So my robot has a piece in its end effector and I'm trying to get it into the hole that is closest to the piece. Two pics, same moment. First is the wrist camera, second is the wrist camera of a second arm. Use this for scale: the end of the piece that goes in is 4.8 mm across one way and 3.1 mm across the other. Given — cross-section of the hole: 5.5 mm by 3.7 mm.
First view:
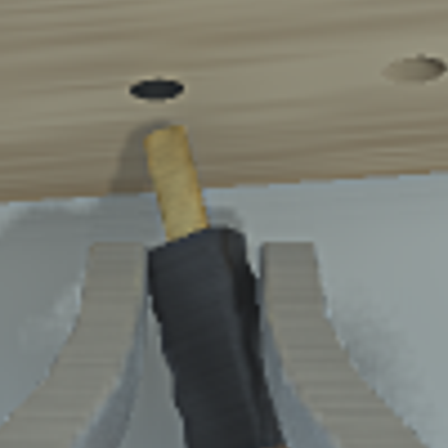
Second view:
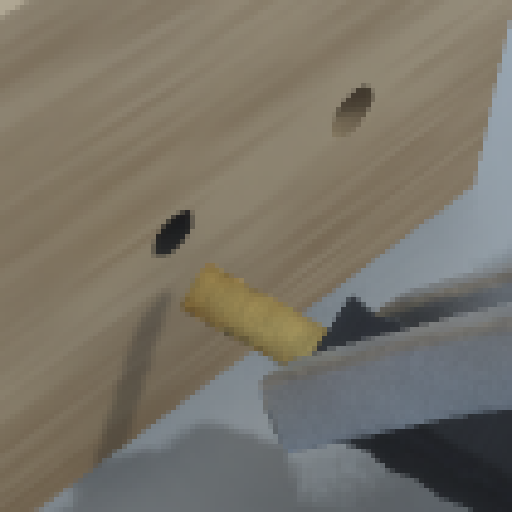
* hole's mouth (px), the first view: x=157, y=90
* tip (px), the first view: x=163, y=134
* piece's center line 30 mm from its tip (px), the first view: x=234, y=414
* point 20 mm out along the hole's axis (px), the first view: x=156, y=268
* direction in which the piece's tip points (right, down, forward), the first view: [-0.24, -0.95, 0.21]
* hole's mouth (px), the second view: x=173, y=233
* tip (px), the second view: x=195, y=286
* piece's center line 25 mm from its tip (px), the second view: x=451, y=427
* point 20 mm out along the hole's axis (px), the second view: x=365, y=335
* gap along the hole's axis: 2.8 mm
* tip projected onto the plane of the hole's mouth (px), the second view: x=169, y=272
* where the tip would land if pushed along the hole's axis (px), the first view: x=163, y=111
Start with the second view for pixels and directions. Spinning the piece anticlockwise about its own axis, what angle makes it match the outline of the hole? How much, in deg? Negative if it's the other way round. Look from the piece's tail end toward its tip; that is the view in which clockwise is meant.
-21
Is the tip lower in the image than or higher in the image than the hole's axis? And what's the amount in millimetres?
lower, 3.0 mm
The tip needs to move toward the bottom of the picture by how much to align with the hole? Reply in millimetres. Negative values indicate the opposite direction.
-3.0
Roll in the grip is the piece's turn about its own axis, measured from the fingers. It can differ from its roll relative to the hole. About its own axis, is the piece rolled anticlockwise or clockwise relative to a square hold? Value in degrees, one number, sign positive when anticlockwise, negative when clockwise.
26
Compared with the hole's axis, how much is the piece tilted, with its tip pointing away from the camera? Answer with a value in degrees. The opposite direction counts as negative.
-16
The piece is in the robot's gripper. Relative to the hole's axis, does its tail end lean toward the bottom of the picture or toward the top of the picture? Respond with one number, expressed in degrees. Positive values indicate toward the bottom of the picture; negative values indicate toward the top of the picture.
1
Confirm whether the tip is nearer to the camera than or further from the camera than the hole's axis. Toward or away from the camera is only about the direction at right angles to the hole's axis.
further
